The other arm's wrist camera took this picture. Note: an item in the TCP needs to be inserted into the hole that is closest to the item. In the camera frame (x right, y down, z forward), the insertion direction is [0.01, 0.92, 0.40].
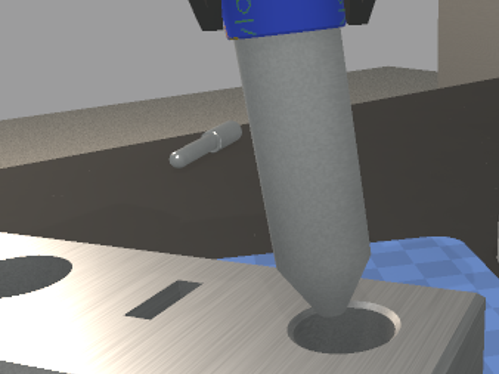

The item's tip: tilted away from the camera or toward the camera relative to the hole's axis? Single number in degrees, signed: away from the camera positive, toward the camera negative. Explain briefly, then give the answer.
Tip at (332, 311)
50 mm back along its center line: (297, 95)
If it were straight, that would be at (319, 96)
The difference has a component of 2.5 px away from the camera
At about 0.78 px/mm, that's 2.5 / 0.78 = 3.2 mm
Its upper end leans asin(3.2 / 50) = 4° that way, so its tip points toward the camera
Answer: -4
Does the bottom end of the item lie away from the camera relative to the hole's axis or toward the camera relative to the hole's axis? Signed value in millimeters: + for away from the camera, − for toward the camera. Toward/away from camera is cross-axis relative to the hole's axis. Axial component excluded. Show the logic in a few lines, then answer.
Tip at (332, 311), hole at (344, 325)
Gap along the axis ≈ 1.2 mm
Pushed straight in, it lands at (332, 315)
Its miss has a component of 10.3 px away from the camera
Scale that way ≈ 1.95 px/mm
Offset = 10.3 / 1.95 = 5.3 mm
Answer: 5.3
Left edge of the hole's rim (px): (292, 328)
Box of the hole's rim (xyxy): [292, 303, 395, 350]
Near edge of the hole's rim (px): (346, 350)
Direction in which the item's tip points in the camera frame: [0.11, 0.93, 0.35]
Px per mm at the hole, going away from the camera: 2.0
